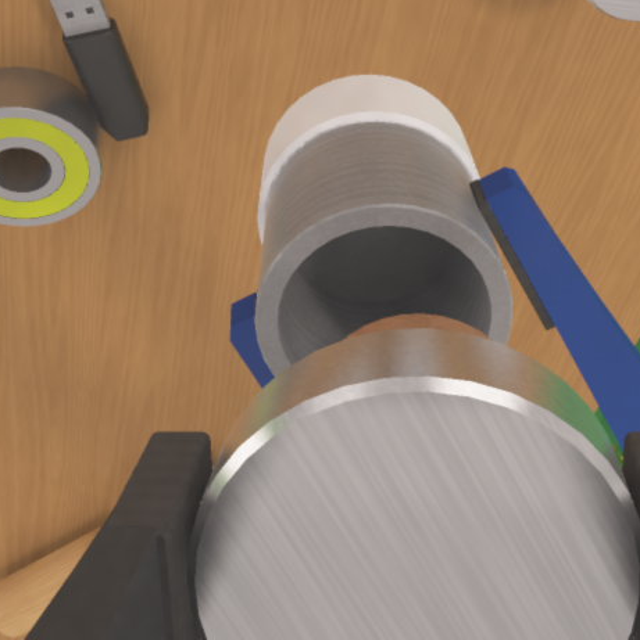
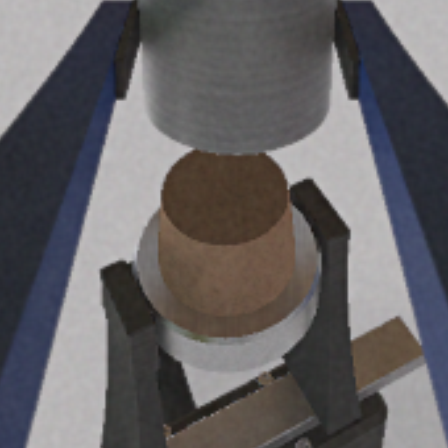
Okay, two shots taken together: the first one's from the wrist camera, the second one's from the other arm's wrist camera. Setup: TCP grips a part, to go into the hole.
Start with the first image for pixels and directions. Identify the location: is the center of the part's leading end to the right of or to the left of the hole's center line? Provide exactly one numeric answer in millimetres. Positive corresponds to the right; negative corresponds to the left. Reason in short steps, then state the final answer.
Leading end at [417, 414], hole at [385, 321]
Gap along the axis ≈ 24.4 mm
Pushed straight in, it lands at [402, 316]
Its miss has a component of 17.5 px to the right
Scale that way ≈ 6.57 px/mm
Offset = 17.5 / 6.57 = 2.7 mm
=> 2.7
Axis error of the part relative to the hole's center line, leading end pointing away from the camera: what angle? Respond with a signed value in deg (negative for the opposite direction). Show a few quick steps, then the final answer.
If it were straight, the part would be seen about 38° from end-on
It's seen about 29° from end-on
Its rear end leans 38 - 29 = 9° nearer to the camera, so its leading end points further from the camera
=> 9
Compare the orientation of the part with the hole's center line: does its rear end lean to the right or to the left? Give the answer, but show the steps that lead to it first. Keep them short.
Leading end at [417, 414]
30 mm back along its center line: [417, 560]
If it were straight, that would be at [444, 596]
The difference has a component of 22.5 px to the left
At about 9.9 px/mm, that's 22.5 / 9.9 = 2.3 mm
Its rear end leans asin(2.3 / 30) = 4° that way, so its leading end points to the right
=> left
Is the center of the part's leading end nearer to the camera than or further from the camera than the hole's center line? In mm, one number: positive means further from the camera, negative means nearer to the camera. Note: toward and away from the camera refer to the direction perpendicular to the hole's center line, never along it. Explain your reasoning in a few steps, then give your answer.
The first image: leading end at [417, 414], hole at [385, 321]
The second image: leading end at [225, 190], hole at [237, 97]
Let g be the gap along the axis, d the offset away from the first image's camera, and s the offset to the right in the first image
s ≈ 2.7 mm
In the first image it looks 12.5 mm out along the axis: 0.53 g + 0.85 d - 0.01 s = 12.5
In the second image it looks 20.4 mm out along the axis: 0.83 g + 0.52 d + 0.2 s = 20.4
Solving: g = 24.1 mm, d = -0.3 mm
=> -0.3
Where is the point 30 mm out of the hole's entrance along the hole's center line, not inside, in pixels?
[400, 449]
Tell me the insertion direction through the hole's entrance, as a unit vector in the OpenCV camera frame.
[-0.09, -0.44, 0.89]
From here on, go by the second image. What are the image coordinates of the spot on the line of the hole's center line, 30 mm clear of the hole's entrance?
[237, 209]
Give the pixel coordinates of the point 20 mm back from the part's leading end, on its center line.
[226, 247]
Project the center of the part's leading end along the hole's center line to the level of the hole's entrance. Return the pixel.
[224, 98]
